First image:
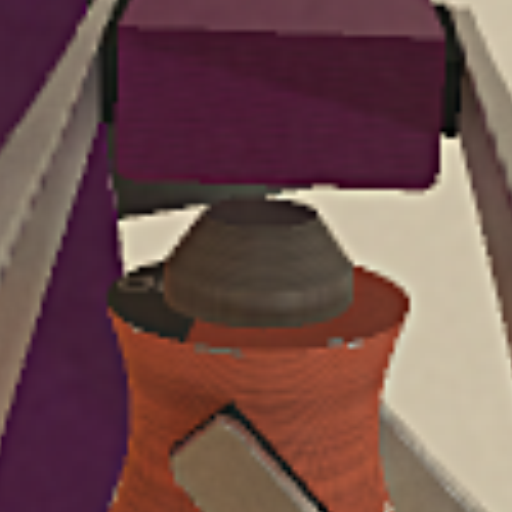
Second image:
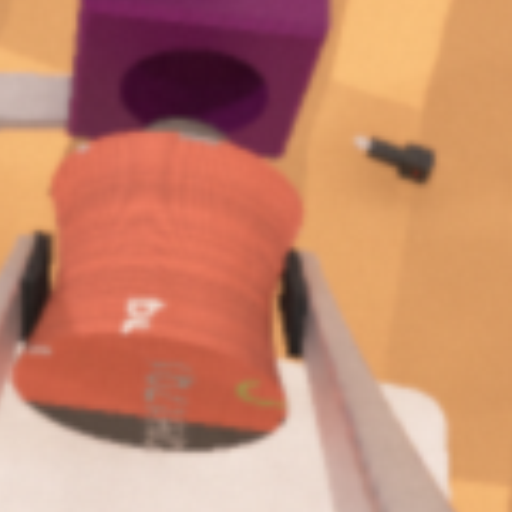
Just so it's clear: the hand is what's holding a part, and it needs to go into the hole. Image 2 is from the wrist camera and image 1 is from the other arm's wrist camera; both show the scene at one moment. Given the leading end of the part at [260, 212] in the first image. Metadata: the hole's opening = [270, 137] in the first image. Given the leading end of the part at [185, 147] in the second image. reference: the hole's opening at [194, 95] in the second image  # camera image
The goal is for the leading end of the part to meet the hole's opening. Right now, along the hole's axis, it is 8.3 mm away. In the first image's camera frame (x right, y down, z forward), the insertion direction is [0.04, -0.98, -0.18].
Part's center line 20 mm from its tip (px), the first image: [255, 387]
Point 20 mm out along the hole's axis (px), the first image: [264, 309]
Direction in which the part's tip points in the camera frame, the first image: [0.03, -0.99, -0.10]
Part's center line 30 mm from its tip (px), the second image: [156, 346]
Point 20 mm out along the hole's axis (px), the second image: [188, 219]
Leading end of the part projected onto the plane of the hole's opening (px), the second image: [187, 98]
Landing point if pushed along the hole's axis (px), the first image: [263, 139]
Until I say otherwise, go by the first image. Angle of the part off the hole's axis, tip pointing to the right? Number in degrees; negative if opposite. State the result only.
0
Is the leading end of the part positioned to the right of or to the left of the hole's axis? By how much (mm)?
Left, 1 mm
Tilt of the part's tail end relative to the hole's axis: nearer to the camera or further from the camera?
Nearer
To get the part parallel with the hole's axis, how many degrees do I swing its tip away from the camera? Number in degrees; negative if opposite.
-5
